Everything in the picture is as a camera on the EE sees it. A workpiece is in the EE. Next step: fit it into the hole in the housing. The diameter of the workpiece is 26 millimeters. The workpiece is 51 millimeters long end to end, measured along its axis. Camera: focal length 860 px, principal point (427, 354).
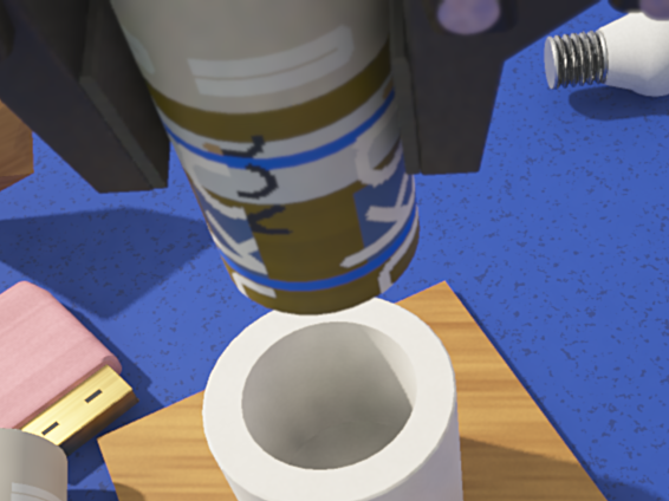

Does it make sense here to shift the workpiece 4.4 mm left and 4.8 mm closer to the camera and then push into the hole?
Not yet. Tilt the workpiece's back end 2.1 deg farther from the camera, pivoting on its leading end. Then make that move, and guide it straight in.
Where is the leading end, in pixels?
(321, 237)
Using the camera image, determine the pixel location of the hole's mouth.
(329, 391)
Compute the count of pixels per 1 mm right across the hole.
6.5
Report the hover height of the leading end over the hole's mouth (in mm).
28.3
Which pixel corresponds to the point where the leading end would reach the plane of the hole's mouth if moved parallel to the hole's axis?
(350, 360)
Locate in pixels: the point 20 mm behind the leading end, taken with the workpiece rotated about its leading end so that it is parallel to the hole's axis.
(293, 115)
